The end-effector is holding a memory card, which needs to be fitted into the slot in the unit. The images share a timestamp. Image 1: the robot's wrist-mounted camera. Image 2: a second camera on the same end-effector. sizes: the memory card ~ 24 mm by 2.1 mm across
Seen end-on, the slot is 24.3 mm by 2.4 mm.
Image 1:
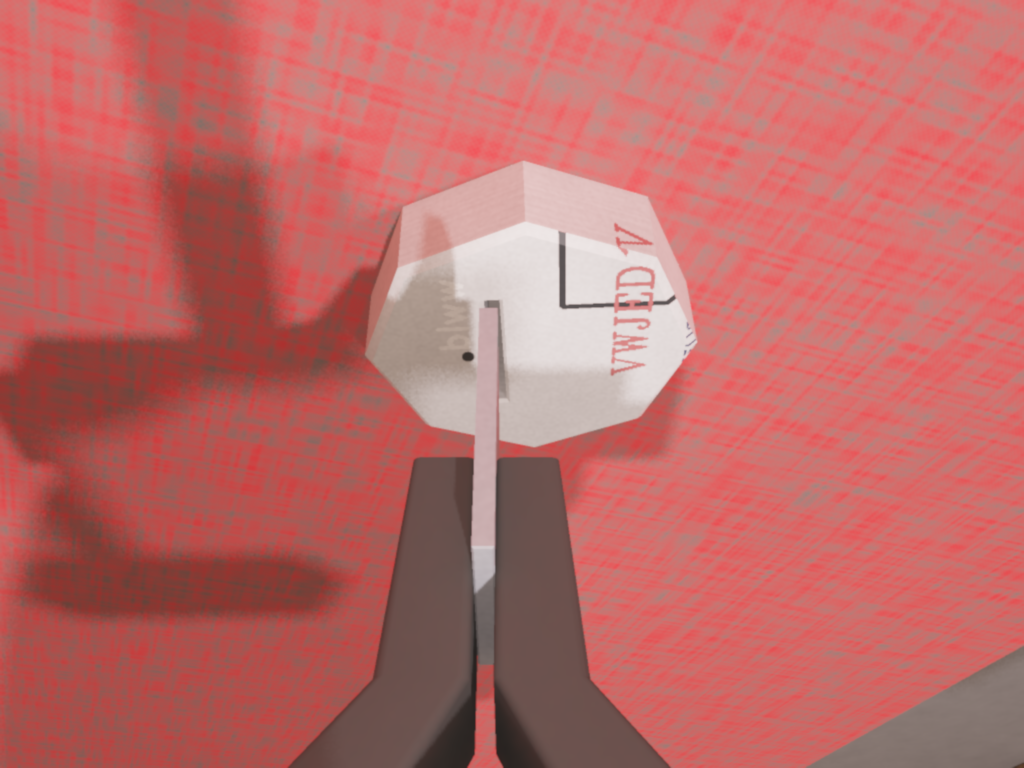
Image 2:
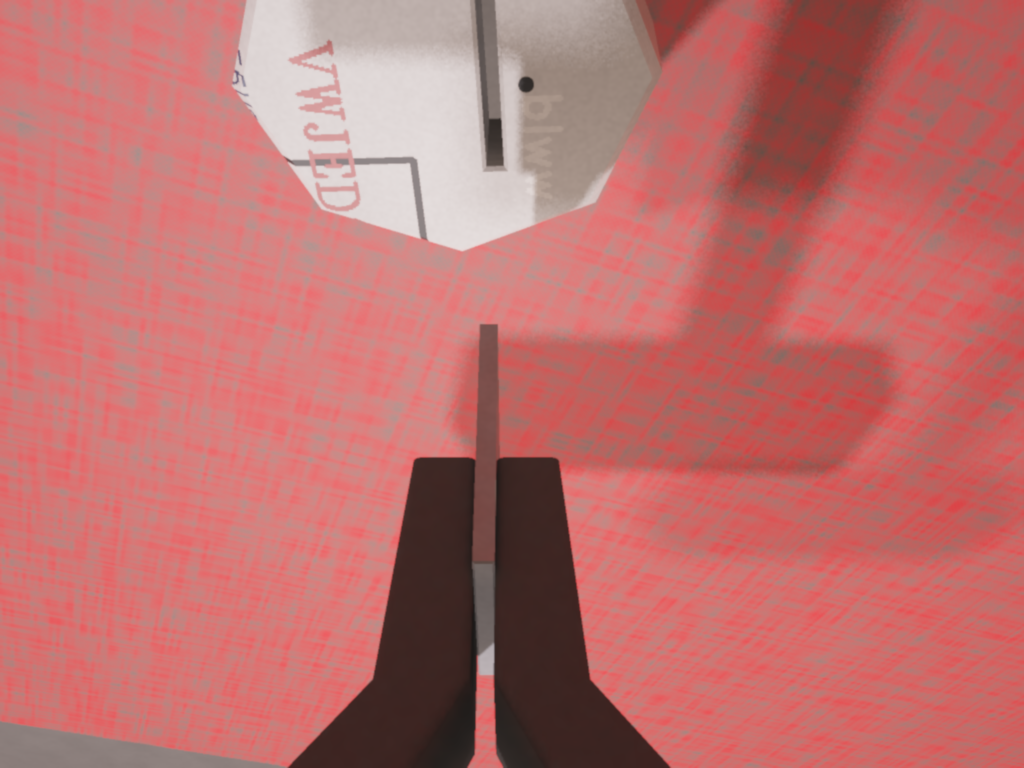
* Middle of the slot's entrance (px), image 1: (495, 354)
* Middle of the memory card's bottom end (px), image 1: (490, 377)
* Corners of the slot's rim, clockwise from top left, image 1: (483, 302), (499, 302), (506, 400), (492, 401)
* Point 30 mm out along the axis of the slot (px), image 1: (497, 512)
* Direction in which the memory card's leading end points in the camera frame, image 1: [0.00, -0.75, 0.67]
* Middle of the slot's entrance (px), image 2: (489, 84)
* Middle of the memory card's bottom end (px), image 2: (490, 391)
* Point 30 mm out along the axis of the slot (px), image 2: (480, 230)
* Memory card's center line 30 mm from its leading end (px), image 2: (486, 606)
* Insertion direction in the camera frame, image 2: [0.02, -0.72, 0.70]
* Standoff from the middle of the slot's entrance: 27.2 mm
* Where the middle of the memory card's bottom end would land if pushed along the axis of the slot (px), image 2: (496, 255)
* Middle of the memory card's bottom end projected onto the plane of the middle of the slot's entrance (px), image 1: (489, 229)

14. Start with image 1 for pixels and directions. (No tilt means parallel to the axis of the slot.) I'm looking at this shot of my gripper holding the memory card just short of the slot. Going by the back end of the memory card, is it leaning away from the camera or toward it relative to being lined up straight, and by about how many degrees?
Toward the camera, 2.4°

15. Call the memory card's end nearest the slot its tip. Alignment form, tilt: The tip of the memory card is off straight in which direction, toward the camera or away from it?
The tip is off straight by 2.4° away from the camera.

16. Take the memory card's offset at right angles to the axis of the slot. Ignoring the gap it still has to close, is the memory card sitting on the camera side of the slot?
Yes

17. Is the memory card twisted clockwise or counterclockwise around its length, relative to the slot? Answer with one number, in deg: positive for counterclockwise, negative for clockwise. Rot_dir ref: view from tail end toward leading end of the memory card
-2.4

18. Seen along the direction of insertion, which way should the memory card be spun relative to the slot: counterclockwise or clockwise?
It should be spun counterclockwise.

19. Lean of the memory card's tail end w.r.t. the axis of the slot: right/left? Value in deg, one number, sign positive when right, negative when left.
-1.0

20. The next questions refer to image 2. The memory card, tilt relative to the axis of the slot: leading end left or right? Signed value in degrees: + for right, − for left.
-1.1
